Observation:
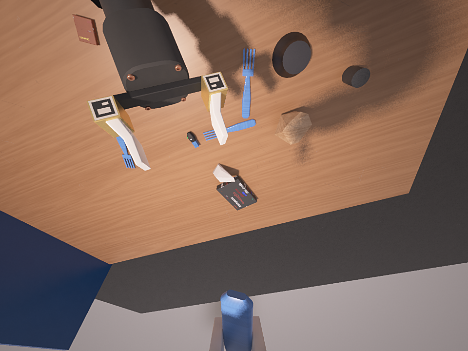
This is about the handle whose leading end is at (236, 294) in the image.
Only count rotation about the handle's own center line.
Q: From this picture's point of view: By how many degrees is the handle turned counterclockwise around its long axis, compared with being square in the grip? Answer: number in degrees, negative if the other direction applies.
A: -17
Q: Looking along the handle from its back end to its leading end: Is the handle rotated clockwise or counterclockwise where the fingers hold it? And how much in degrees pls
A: counterclockwise, 17°
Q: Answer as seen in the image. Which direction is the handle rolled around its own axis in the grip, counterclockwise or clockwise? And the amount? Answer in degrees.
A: clockwise, 17°
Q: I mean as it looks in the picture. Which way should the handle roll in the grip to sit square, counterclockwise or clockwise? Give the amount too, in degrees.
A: counterclockwise, 17°
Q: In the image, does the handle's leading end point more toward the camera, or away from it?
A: toward
